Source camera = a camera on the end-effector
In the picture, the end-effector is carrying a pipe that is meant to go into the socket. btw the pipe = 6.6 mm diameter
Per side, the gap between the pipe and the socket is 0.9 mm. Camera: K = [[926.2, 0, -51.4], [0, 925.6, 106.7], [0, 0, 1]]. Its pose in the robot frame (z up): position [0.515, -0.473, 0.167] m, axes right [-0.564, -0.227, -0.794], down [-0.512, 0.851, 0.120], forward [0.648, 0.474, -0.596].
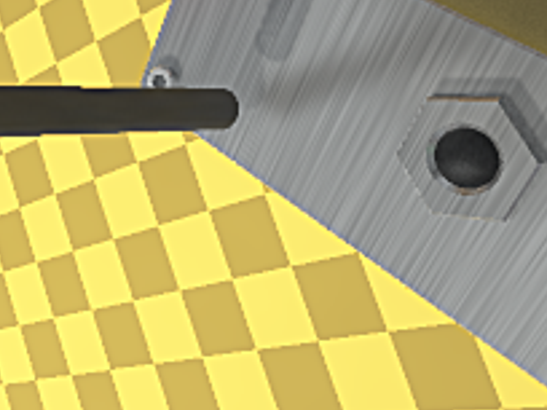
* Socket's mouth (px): (463, 158)
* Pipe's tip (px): (221, 108)
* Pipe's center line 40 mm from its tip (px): (39, 110)
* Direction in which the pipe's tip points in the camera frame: [0.78, -0.01, 0.63]
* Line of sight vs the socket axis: 26°
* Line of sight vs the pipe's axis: 35°
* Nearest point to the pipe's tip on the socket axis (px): (444, 165)
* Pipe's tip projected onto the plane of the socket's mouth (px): (241, 105)

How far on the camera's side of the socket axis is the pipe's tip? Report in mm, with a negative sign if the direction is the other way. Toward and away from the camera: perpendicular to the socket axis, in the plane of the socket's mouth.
-31

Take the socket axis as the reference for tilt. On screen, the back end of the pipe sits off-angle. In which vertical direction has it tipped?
Up

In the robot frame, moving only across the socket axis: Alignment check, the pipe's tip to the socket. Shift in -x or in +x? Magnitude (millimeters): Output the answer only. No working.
-x, 33 mm

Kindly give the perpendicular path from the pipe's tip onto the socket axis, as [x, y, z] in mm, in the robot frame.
[-32.8, -11.2, 0.0]

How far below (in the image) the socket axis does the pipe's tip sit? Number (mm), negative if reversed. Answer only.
-15

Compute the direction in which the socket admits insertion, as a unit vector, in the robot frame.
[0.00, 0.00, -1.00]

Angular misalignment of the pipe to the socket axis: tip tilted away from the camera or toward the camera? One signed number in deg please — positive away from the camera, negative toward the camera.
4
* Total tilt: 7°
